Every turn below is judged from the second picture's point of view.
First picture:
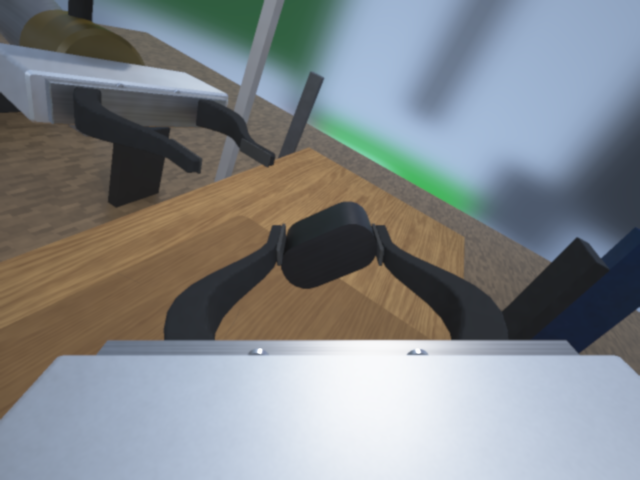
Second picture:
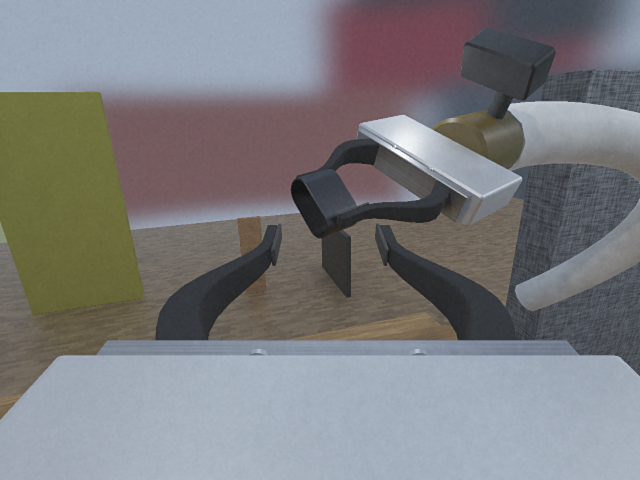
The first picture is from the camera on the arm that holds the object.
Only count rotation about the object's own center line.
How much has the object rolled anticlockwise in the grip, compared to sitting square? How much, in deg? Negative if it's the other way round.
-26
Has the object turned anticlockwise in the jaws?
no
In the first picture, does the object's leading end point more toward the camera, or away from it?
away
